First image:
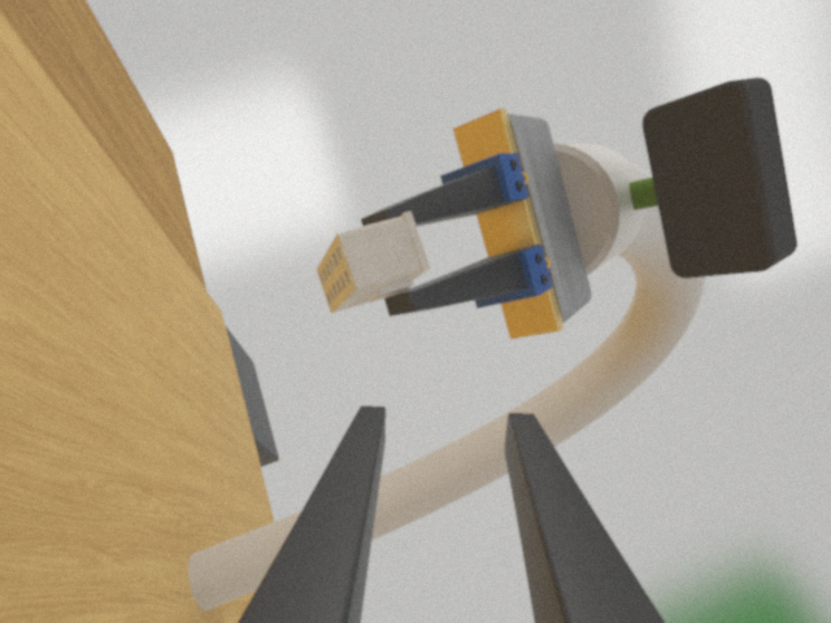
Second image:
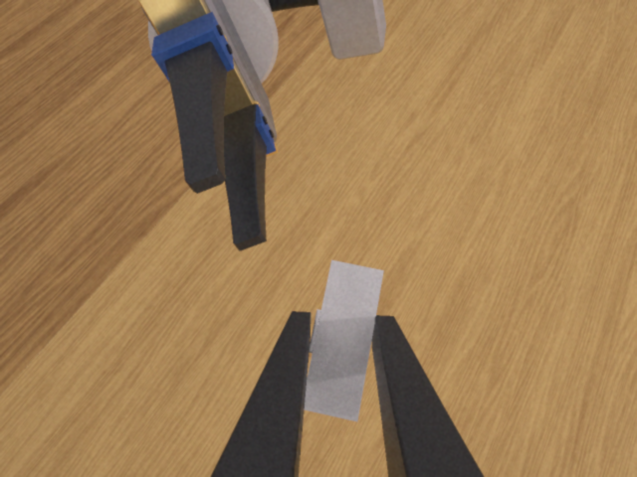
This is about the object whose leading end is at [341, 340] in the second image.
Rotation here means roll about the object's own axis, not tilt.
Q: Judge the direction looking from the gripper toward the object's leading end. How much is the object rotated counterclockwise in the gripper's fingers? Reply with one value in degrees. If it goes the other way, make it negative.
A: -9

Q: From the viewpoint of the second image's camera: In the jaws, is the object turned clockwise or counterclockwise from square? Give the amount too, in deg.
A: clockwise, 9°

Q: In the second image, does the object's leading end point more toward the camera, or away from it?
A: away

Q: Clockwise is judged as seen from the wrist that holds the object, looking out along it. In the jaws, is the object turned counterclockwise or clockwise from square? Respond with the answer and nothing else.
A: clockwise

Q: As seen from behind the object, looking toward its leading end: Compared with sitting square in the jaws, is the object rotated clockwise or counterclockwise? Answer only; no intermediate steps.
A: clockwise
